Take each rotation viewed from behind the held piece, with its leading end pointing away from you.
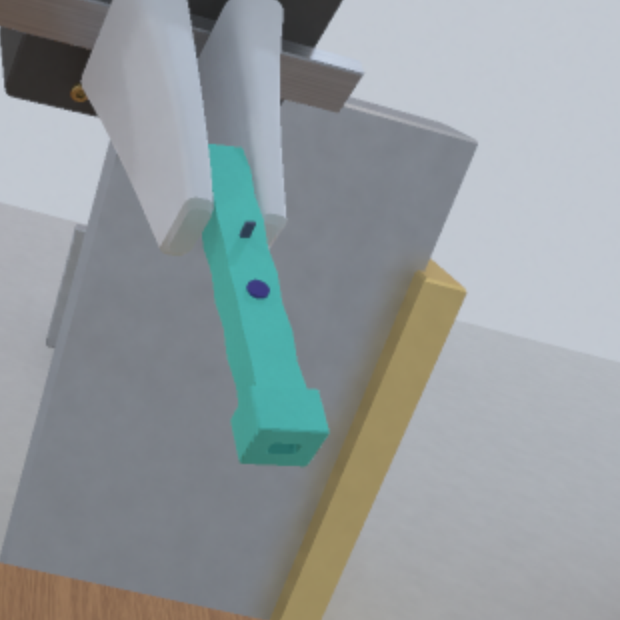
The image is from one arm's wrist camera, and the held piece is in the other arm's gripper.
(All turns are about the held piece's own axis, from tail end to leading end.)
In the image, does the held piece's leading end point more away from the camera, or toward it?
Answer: toward
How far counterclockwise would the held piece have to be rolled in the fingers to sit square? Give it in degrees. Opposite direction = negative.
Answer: 8
